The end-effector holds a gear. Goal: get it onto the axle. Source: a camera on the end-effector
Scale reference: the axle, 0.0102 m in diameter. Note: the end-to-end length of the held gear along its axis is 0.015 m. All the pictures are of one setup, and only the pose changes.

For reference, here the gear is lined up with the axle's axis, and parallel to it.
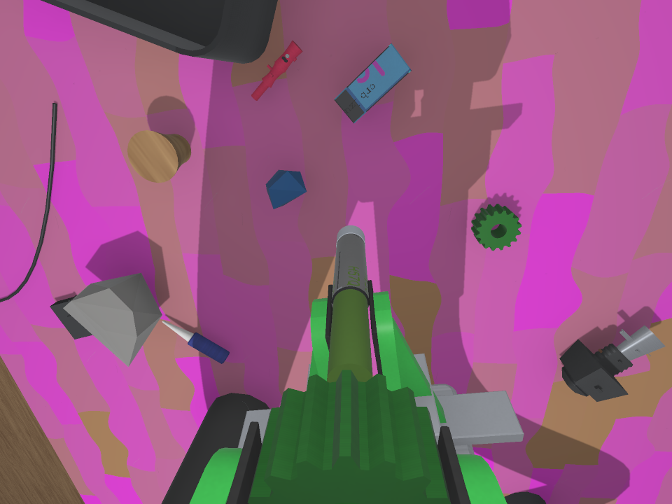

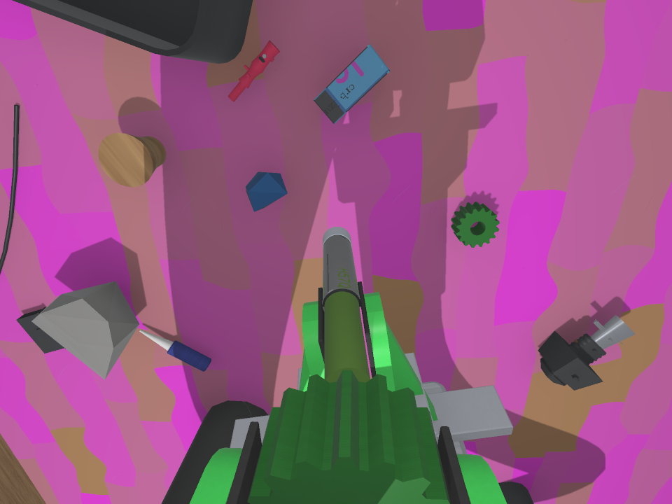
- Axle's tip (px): (347, 385)
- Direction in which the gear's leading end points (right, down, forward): [0.04, -0.43, 0.90]
